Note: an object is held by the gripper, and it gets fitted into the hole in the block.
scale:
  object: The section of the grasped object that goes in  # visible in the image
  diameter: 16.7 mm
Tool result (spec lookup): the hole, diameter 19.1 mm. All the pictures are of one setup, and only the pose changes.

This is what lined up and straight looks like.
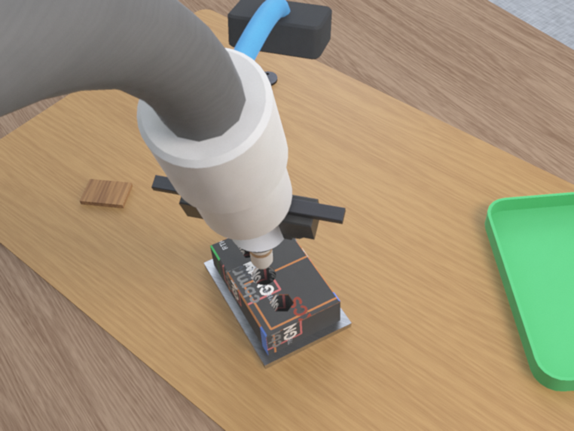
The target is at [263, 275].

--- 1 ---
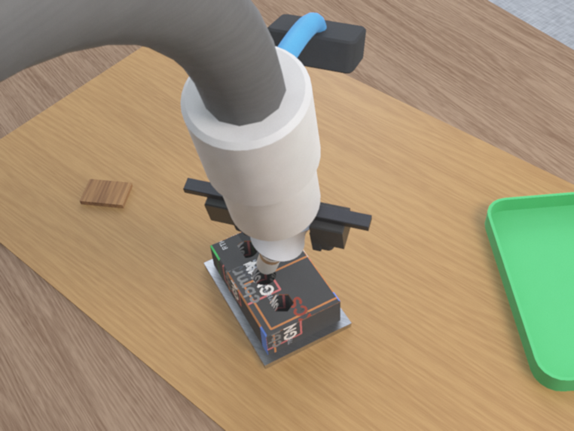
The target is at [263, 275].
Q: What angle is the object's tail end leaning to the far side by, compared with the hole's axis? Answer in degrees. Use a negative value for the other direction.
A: -4.2
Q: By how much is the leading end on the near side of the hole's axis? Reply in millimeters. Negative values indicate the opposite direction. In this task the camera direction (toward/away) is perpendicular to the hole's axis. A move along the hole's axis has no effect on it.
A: -4.1
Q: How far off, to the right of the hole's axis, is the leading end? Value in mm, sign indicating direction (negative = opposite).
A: 2.0

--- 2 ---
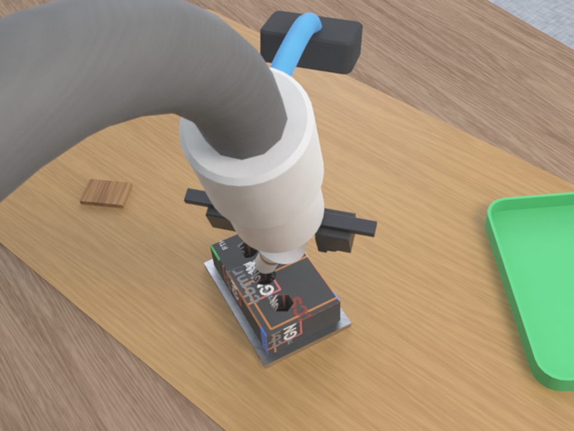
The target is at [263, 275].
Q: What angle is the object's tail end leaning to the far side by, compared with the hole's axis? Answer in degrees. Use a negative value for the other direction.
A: -7.8
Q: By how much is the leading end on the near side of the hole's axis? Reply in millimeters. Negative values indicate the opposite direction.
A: -2.4
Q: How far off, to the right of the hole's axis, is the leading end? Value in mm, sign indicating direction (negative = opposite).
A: 0.7

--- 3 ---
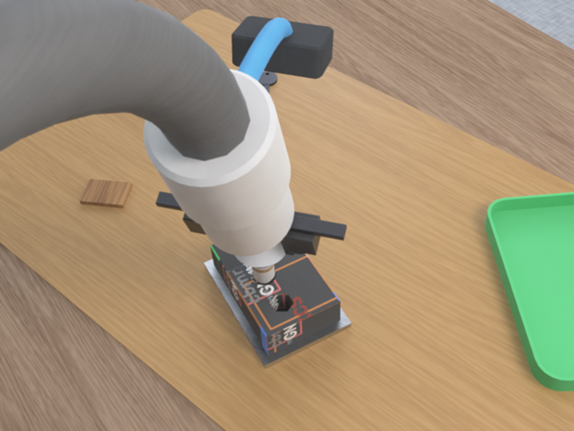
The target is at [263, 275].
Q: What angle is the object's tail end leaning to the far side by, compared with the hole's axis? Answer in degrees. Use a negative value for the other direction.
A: 0.0
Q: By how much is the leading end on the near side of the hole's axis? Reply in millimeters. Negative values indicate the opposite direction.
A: 3.4
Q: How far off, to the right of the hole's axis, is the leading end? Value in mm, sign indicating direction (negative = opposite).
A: 0.2

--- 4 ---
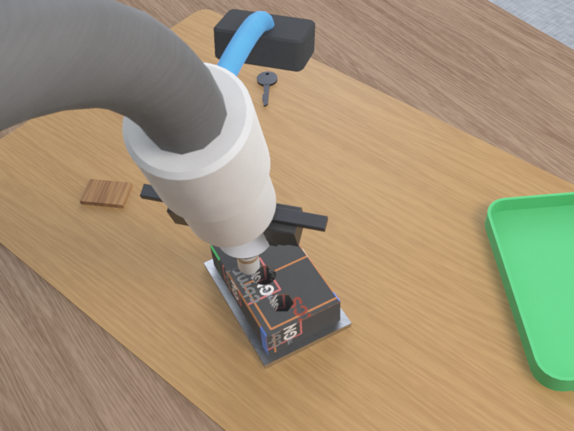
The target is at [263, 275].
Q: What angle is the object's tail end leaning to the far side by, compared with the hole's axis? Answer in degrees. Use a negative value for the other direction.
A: 0.0
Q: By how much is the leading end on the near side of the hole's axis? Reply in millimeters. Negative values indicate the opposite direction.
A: -6.6
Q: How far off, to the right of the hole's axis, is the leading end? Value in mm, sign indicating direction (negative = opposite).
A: -10.4
